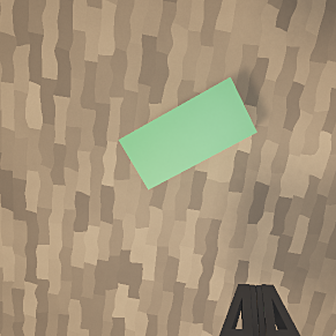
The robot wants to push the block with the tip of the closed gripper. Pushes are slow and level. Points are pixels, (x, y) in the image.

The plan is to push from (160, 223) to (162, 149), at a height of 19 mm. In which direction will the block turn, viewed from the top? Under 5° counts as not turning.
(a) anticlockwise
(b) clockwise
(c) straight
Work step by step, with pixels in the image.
In the image, it goes mostly up.
The center of mass is at (191, 135).
The push's line passes left of the center of mass.
Pushing up, left of the center of mass, turns it clockwise.
Answer: b
